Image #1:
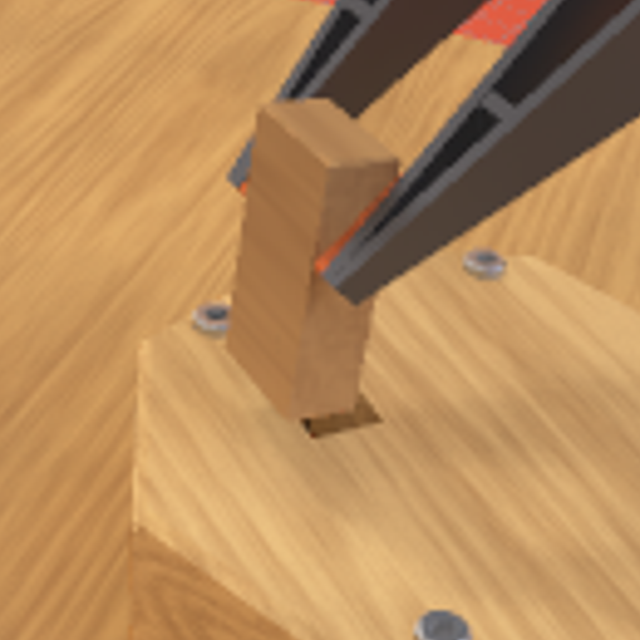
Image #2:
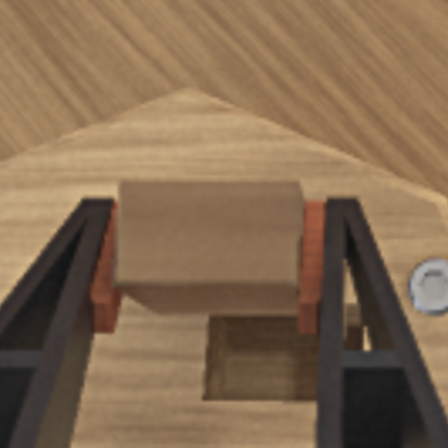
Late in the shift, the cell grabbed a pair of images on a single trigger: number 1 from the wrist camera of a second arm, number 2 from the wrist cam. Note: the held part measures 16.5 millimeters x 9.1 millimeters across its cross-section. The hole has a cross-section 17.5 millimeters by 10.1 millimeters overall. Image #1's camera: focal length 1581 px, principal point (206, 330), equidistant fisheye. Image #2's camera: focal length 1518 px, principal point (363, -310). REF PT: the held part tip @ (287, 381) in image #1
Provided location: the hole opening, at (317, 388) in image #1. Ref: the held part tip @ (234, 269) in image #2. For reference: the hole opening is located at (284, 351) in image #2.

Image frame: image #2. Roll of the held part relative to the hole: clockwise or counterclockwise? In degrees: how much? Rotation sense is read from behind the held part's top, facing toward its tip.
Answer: 1° counterclockwise
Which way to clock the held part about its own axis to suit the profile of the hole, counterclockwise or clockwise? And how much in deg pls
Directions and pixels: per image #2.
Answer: 1° clockwise
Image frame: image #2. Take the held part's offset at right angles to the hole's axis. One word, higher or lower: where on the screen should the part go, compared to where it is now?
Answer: lower
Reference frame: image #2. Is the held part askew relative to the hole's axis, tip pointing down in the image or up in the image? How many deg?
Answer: 5° up
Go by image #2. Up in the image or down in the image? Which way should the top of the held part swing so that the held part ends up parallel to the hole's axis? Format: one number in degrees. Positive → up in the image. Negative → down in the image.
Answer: +5
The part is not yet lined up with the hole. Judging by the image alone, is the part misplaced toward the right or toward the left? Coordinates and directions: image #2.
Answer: Toward the left
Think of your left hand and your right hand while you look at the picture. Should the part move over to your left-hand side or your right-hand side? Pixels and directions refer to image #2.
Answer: It should move over to the right-hand side.
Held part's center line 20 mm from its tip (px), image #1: (311, 233)
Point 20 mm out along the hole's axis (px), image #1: (334, 257)
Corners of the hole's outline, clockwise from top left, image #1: (252, 356), (321, 341), (384, 421), (312, 439)
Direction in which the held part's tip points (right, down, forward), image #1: [-0.11, 0.85, 0.51]
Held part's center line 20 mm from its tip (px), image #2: (219, 249)
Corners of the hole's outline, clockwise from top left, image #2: (209, 302), (364, 303), (362, 402), (202, 400)
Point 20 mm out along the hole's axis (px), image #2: (262, 322)
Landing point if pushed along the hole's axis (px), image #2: (243, 281)
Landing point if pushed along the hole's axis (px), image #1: (282, 424)
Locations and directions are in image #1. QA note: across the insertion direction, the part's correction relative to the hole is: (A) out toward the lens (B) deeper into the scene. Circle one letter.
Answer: B
